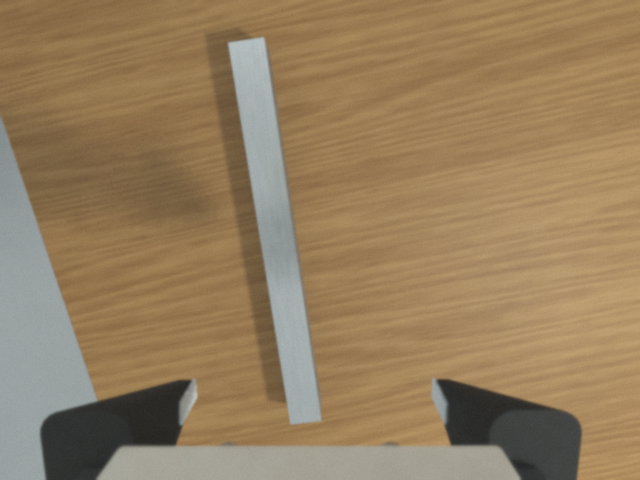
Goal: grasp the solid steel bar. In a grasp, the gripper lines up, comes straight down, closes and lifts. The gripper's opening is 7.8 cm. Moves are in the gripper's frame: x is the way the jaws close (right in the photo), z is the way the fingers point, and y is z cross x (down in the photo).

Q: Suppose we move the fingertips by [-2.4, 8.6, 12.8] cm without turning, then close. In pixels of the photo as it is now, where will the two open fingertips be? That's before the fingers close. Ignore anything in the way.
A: [223, 408] and [341, 408]

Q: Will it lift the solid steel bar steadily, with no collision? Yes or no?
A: No
